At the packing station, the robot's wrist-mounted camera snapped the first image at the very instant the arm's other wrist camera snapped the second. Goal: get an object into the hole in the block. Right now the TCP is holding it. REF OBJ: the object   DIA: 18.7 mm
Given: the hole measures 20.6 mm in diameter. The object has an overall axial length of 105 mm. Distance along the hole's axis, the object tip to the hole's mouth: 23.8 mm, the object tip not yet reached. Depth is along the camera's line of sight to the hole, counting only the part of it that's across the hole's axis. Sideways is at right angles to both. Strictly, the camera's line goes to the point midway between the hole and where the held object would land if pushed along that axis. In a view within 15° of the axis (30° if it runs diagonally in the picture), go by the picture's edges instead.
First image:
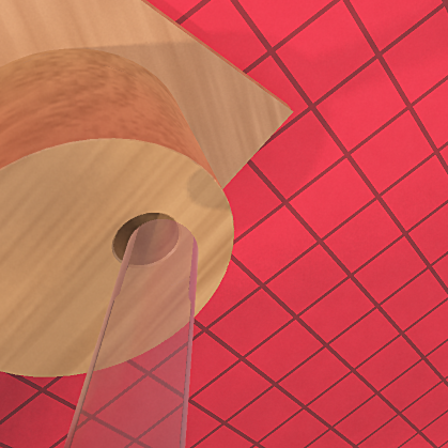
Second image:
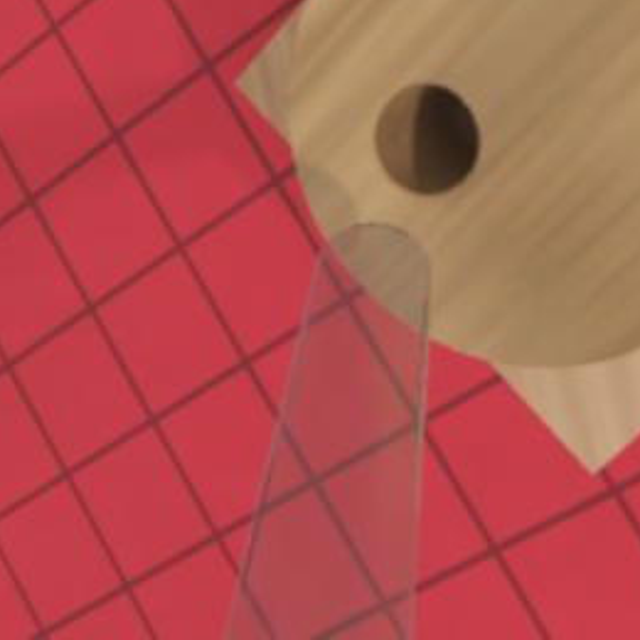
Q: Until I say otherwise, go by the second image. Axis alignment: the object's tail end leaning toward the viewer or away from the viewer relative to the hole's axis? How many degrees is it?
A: toward, 7°
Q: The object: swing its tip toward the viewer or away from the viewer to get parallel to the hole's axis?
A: toward
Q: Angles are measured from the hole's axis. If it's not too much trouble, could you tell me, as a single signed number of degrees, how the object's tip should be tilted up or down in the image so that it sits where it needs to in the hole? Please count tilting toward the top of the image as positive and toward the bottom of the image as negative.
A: -24°
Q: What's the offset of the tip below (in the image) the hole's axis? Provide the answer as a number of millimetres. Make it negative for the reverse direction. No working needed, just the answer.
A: +16
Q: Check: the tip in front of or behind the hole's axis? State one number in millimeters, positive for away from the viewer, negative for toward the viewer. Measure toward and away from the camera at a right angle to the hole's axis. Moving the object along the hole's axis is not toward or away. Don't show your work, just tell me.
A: +8
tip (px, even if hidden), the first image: [162, 251]
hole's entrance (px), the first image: [147, 240]
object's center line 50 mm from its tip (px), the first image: [138, 377]
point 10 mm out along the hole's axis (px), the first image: [154, 264]
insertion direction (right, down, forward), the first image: [-0.32, -0.44, 0.84]
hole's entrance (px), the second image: [424, 139]
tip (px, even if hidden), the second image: [374, 270]
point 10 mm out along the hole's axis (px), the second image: [404, 147]
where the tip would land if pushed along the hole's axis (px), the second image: [426, 236]
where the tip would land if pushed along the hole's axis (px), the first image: [143, 194]
